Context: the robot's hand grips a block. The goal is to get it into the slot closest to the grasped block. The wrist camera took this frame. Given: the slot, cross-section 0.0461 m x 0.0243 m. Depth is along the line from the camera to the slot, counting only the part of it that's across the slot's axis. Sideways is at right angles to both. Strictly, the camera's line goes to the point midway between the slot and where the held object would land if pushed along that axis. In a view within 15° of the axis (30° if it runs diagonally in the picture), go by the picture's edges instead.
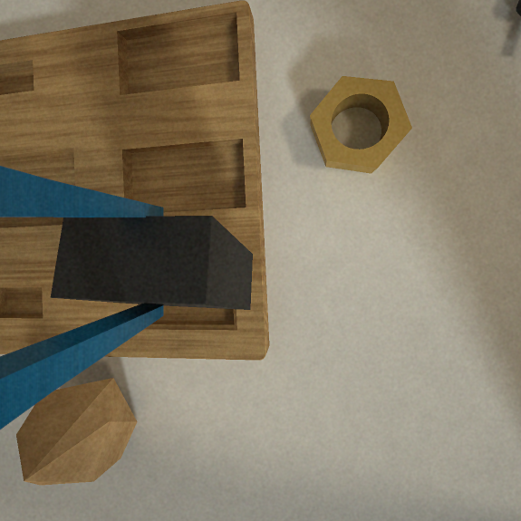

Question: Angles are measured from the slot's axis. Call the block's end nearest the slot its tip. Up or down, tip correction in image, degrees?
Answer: Up 12°
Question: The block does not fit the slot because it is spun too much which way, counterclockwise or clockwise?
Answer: clockwise
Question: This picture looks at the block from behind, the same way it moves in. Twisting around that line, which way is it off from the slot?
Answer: Clockwise.
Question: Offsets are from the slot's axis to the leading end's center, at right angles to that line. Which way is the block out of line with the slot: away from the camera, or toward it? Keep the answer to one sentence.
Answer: It is out of line toward the camera.
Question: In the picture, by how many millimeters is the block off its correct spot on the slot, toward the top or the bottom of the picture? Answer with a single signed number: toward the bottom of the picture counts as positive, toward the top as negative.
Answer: -5.8 mm
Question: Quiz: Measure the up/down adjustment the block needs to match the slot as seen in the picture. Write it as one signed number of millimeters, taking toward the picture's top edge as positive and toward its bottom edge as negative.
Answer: -5.8 mm
